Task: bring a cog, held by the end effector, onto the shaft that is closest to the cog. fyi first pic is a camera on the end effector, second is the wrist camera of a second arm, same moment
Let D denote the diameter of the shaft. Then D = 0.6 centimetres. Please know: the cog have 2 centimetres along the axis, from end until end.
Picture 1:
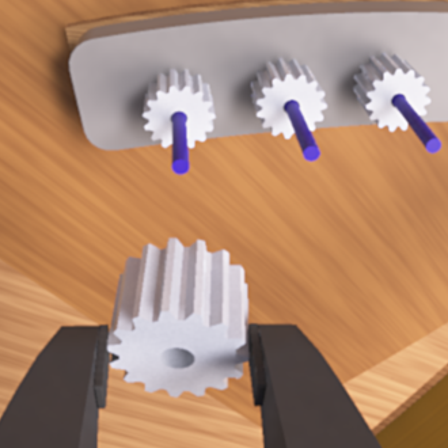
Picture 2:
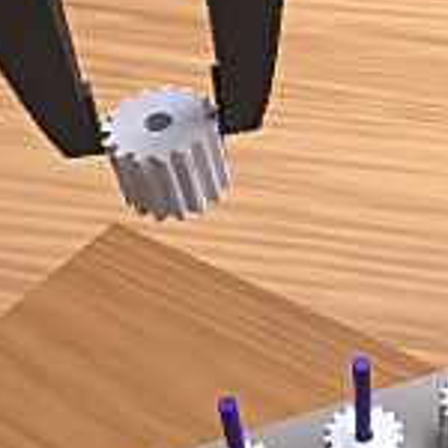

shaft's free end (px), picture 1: [180, 167]
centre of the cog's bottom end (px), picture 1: [182, 286]
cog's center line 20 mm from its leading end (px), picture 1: [177, 356]
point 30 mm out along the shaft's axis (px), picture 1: [182, 215]
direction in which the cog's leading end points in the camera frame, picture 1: [0.04, -0.75, 0.66]
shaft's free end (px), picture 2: [227, 403]
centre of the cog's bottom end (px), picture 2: [178, 182]
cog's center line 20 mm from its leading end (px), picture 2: [158, 123]
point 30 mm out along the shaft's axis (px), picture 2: [213, 340]
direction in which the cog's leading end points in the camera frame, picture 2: [0.07, 0.58, 0.81]
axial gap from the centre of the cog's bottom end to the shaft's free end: 78 mm
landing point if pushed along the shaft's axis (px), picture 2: [218, 372]
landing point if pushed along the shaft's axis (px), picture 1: [178, 131]

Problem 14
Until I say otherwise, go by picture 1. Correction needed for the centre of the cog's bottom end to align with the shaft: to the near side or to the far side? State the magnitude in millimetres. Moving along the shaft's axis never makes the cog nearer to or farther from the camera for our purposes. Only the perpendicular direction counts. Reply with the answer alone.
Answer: far side, 14 mm

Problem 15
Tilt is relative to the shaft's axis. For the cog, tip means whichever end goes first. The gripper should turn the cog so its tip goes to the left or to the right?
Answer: So the tip goes to the left.

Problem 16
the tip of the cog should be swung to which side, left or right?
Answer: left

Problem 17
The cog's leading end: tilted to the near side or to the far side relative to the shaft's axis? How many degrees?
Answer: near side, 4 degrees

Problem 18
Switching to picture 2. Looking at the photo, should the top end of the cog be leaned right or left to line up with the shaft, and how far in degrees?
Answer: Right, 4°
